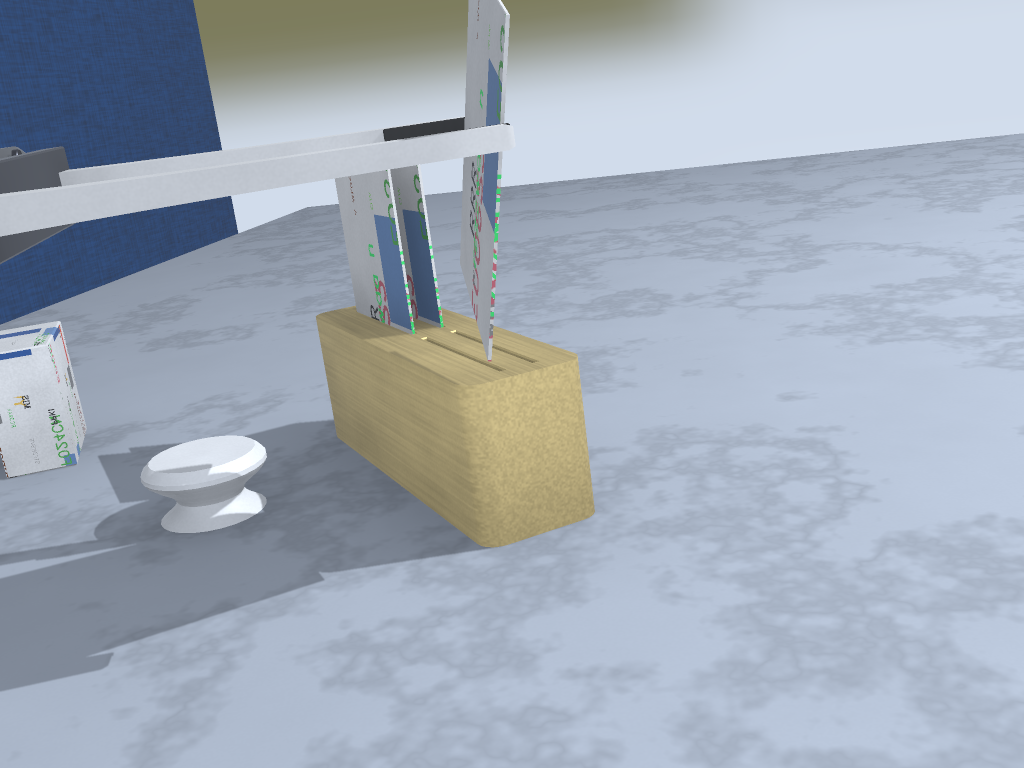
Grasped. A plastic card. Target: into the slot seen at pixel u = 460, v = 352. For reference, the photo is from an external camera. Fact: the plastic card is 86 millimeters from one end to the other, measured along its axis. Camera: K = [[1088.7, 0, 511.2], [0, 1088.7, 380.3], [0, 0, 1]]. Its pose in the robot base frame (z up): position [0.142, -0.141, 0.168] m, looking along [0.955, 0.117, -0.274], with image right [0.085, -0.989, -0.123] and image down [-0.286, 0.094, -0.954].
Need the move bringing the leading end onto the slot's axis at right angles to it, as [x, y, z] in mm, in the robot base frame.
[12.8, 7.7, 0.0]
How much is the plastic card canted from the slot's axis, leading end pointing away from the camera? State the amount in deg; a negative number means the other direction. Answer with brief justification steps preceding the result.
If it were straight, the plastic card would be seen about 78° from end-on
It's seen about 61° from end-on
Its tail end leans 78 - 61 = 17° towards the camera, so its leading end points away from the camera
Answer: 17
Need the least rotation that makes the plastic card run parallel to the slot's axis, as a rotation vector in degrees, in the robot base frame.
[-12, 16, 0]
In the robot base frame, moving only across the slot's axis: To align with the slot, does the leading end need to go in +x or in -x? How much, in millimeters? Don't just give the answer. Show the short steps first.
Move right ≈ -5.6 mm, along [0.16, -0.99, 0.00]
Move away from the camera ≈ 13.8 mm, along [0.99, 0.16, 0.00]
x: -5.6 × 0.16 + 13.8 × 0.99 = 12.8 mm
Answer: +x, 12.8 mm
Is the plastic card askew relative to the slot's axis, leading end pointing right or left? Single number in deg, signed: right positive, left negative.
-9
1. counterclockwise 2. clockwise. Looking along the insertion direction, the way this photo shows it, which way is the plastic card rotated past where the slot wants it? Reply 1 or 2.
2
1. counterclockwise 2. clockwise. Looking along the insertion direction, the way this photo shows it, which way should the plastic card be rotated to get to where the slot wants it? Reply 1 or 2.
1
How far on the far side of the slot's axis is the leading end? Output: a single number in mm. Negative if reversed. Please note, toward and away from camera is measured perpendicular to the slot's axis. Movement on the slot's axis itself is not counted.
-13.8
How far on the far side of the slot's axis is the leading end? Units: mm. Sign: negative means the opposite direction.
-13.8
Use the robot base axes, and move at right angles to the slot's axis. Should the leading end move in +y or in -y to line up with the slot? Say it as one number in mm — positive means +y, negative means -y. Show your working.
Move right ≈ -5.6 mm, along [0.16, -0.99, 0.00]
Move away from the camera ≈ 13.8 mm, along [0.99, 0.16, 0.00]
y: -5.6 × -0.99 + 13.8 × 0.16 = 7.8 mm
Answer: 7.8
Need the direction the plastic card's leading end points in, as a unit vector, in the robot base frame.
[0.28, 0.20, -0.94]
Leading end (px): (474, 309)
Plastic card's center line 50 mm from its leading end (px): (481, 133)
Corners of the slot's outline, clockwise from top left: (423, 338), (427, 337), (503, 368), (498, 370)
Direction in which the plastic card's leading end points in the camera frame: [-0.06, 0.84, 0.55]
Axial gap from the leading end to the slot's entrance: 15.0 mm
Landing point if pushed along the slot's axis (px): (481, 362)
